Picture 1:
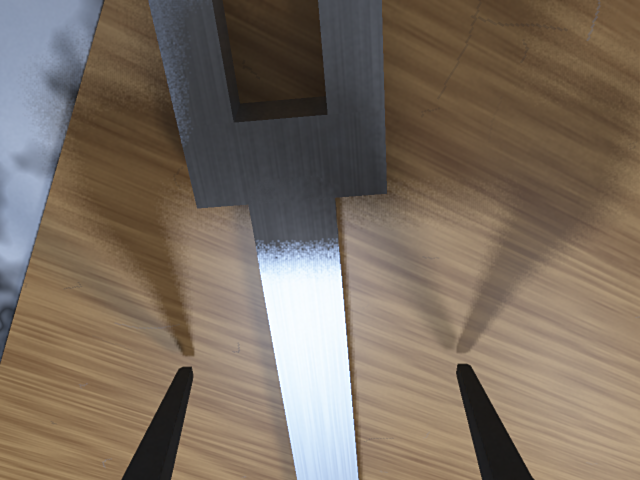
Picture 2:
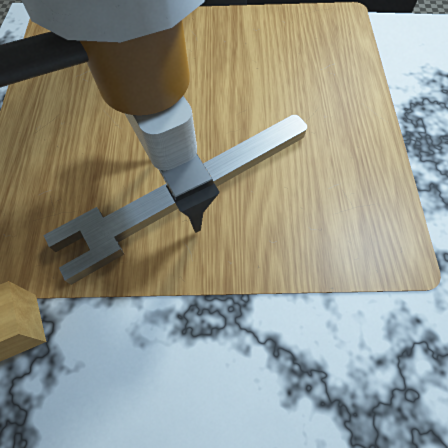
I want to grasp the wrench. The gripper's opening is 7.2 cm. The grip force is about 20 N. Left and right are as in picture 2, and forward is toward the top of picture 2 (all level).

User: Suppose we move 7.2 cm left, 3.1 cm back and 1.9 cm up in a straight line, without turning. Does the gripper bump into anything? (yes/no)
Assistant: no
